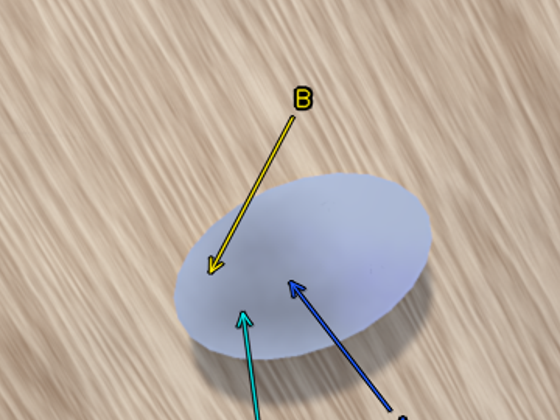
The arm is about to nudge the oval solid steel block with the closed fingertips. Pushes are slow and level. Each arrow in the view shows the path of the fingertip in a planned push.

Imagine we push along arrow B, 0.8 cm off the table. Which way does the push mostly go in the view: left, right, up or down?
down

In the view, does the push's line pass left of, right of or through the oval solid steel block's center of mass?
Left of it

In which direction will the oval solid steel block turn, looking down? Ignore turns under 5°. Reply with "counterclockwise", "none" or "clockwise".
counterclockwise
